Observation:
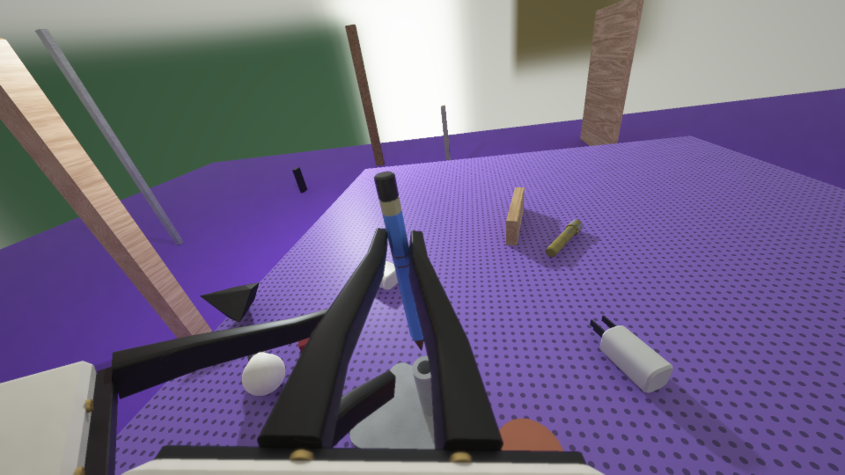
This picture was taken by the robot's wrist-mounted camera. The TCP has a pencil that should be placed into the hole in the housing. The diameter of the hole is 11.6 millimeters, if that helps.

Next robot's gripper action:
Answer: It's lined up and straight, so slide it straight in.
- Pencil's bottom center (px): (421, 349)
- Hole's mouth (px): (425, 367)
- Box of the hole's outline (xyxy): [417, 360, 432, 374]
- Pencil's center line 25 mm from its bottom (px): (416, 324)
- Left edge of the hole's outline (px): (417, 369)
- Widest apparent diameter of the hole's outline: 16 px
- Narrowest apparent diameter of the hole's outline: 13 px
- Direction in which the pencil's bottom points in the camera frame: [0.14, 0.86, 0.50]
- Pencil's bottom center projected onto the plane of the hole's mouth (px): (425, 367)
